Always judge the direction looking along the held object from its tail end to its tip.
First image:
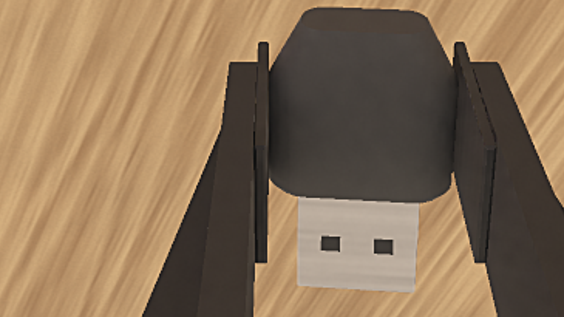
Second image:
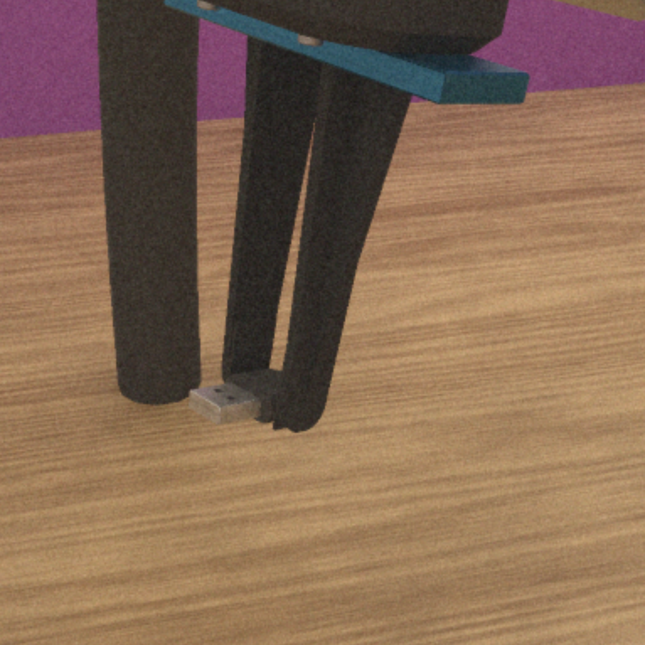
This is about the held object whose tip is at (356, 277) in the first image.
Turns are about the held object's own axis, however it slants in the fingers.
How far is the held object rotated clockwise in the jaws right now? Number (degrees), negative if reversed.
+6
